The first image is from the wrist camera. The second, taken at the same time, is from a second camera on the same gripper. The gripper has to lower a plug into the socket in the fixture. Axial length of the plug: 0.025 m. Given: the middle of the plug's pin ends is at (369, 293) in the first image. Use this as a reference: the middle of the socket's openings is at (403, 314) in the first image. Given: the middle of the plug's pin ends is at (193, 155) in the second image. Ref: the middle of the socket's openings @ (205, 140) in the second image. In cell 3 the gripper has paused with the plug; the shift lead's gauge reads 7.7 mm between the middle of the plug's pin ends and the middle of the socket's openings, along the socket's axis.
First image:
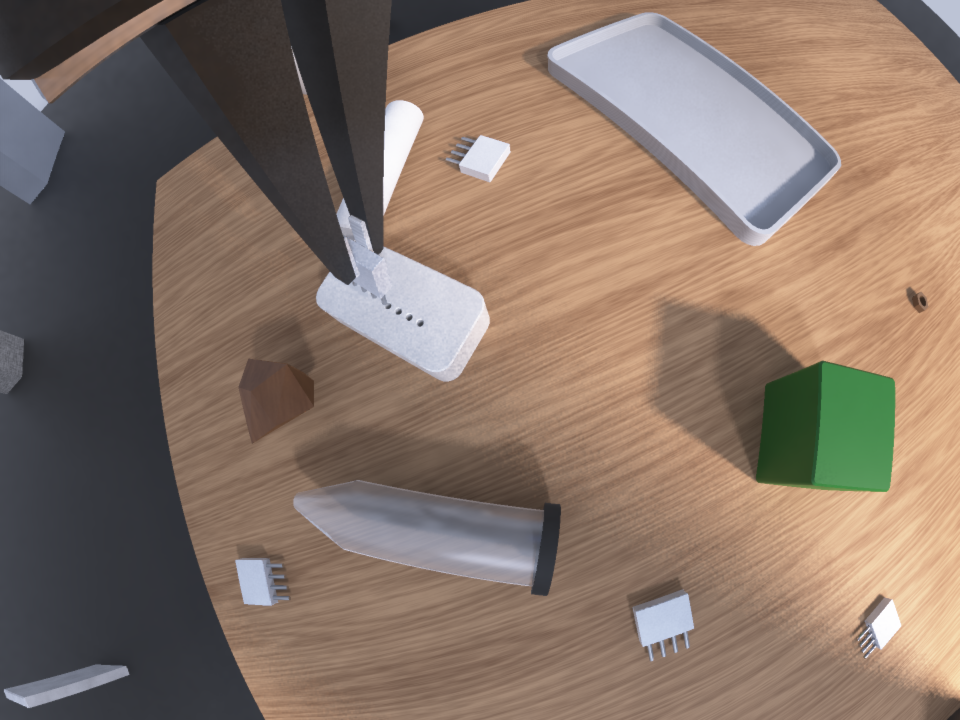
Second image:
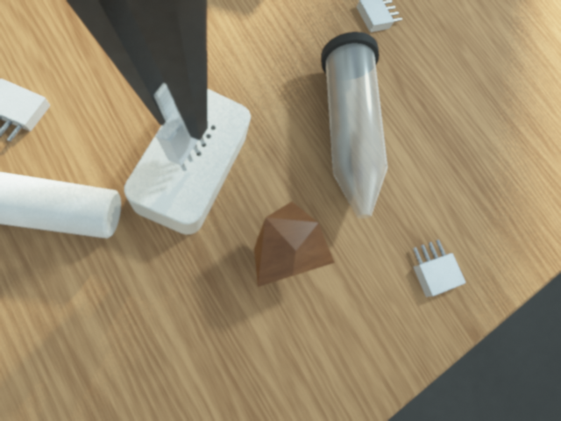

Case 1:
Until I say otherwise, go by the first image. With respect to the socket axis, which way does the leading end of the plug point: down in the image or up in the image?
Down

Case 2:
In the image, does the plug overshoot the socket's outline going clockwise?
Yes.

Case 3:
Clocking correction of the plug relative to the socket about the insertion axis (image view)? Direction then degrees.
CCW 4 deg

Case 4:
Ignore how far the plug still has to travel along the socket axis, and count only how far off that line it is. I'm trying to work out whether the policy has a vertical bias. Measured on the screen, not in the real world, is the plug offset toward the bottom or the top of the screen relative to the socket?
Top
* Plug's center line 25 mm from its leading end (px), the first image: (354, 250)
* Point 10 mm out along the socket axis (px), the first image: (395, 304)
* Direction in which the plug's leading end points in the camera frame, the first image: [0.00, 0.42, 0.91]
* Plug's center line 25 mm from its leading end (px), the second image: (178, 117)
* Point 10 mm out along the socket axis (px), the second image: (206, 129)
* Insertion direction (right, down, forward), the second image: [-0.21, 0.30, 0.93]
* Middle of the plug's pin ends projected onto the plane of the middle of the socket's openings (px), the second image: (194, 163)
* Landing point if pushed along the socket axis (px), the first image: (376, 300)

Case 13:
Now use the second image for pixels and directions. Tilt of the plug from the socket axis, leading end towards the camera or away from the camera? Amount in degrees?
Towards, 8°

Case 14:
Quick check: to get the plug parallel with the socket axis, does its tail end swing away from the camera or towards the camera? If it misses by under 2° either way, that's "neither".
Towards

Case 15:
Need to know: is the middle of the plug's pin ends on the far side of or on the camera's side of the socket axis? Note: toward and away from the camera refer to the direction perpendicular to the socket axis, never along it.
Camera's side

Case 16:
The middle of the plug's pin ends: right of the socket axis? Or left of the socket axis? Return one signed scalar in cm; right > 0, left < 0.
-0.52
